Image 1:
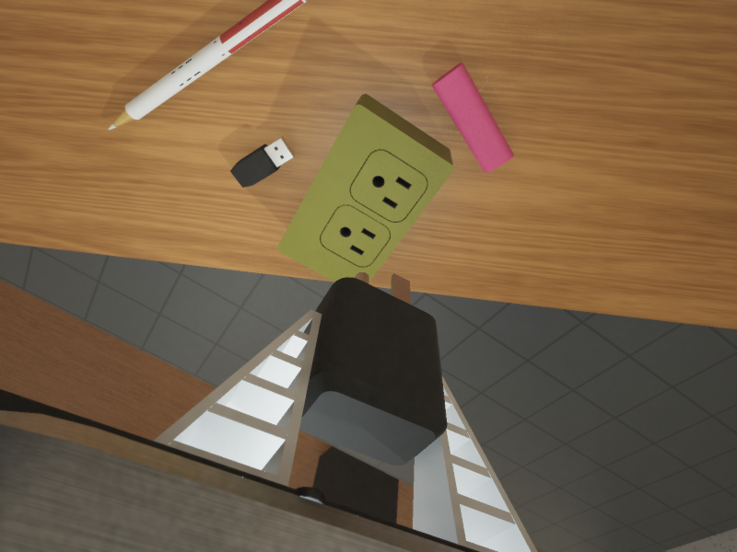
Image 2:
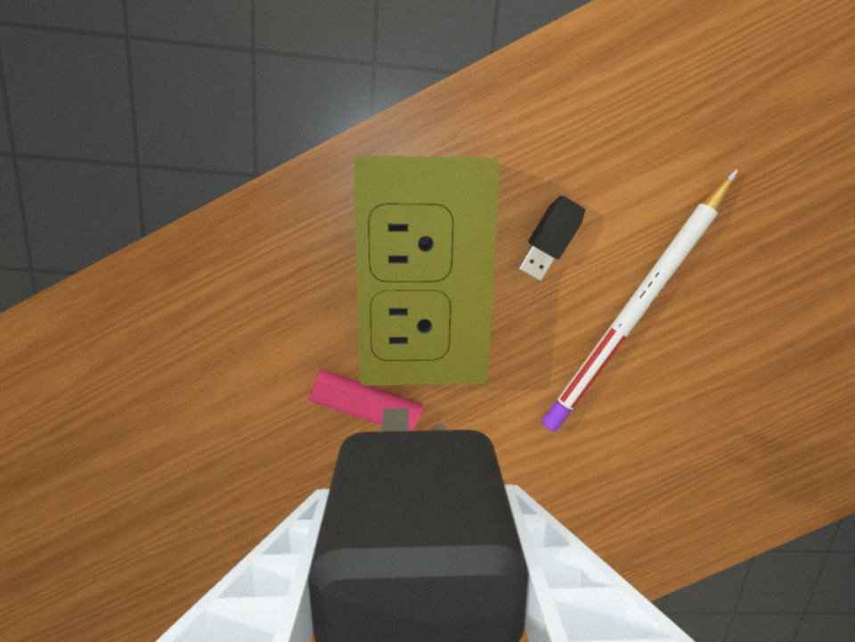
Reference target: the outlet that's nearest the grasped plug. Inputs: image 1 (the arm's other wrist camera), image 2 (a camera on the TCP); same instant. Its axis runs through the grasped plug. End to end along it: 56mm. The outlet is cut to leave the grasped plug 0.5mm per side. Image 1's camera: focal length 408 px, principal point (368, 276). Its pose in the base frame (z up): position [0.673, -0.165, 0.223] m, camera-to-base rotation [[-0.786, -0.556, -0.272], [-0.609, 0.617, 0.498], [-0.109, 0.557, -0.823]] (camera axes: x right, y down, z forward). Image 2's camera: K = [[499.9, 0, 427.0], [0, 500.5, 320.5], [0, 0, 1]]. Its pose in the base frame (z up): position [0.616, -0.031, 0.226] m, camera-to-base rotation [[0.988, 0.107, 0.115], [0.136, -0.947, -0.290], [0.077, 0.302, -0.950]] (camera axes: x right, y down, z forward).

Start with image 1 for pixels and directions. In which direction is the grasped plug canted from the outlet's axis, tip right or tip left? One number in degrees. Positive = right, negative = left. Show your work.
Tip at (377, 284)
50 mm back along its center line: (368, 409)
If it were straight, that would be at (358, 406)
The difference has a component of 10.1 px right
At about 4.23 px/mm, that's 10.1 / 4.23 = 2.4 mm
Its rear end leans asin(2.4 / 50) = 3° that way, so its tip points left
Answer: -3
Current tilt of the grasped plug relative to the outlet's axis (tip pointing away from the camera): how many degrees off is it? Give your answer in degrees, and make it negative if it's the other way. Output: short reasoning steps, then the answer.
If it were straight, the grasped plug would be seen about 36° from end-on
It's seen about 36° from end-on
Its rear end leans 36 - 36 = 0°
Answer: 0
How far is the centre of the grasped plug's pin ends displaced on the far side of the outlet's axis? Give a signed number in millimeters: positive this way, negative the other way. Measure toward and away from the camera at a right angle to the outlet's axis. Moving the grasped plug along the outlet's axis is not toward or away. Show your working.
Image 1: tip at (377, 284), outlet at (388, 187)
Image 2: tip at (416, 431), outlet at (410, 326)
Let g be the gap along the axis, d the offset away from image 1's camera, and s the offset to the right in image 1
s ≈ 2.4 mm
In image 1 it looks 32.0 mm out along the axis: 0.38 g + 0.93 d - 0.01 s = 32.0
In image 2 it looks 27.3 mm out along the axis: 0.32 g - 0.92 d + 0.25 s = 27.3
Solving: g = 83.9 mm, d = 0.2 mm
Answer: 0.2
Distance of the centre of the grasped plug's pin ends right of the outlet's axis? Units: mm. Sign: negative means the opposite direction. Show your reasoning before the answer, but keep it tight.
Tip at (377, 284), outlet at (388, 187)
Gap along the axis ≈ 84.9 mm
Pushed straight in, it lands at (392, 188)
Its miss has a component of 4.8 px right
Scale that way ≈ 1.97 px/mm
Offset = 4.8 / 1.97 = 2.4 mm
Answer: 2.4
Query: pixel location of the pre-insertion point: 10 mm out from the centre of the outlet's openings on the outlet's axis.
(386, 195)
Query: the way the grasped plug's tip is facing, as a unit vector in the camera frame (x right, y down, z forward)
[0.06, -0.58, 0.82]
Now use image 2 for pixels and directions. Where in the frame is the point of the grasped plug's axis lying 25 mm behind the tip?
(417, 492)
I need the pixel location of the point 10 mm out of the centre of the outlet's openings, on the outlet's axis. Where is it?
(411, 334)
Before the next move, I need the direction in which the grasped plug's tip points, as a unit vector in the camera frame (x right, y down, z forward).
[-0.03, -0.31, 0.95]
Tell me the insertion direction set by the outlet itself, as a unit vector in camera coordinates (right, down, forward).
[-0.08, -0.30, 0.95]
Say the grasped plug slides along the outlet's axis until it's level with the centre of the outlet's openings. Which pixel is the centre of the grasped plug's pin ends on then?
(405, 328)
